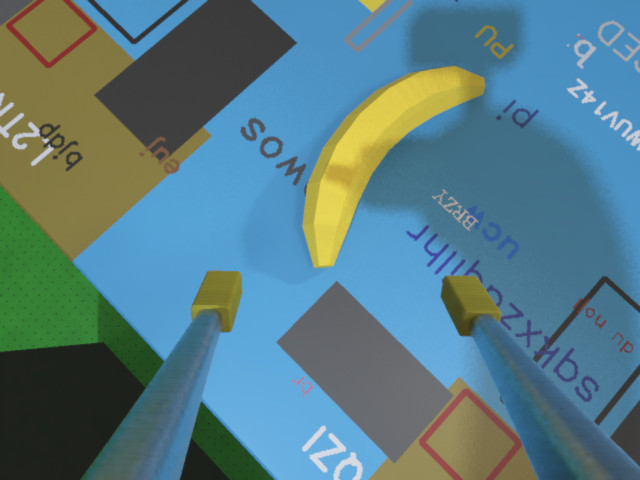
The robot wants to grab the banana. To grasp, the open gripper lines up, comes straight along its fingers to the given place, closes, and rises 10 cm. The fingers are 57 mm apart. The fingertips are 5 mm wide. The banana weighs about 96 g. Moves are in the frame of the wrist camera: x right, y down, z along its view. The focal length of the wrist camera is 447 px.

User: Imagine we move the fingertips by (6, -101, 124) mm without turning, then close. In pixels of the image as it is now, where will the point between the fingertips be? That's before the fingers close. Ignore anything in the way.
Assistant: (342, 84)

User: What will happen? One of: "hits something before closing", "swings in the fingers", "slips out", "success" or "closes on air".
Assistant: closes on air
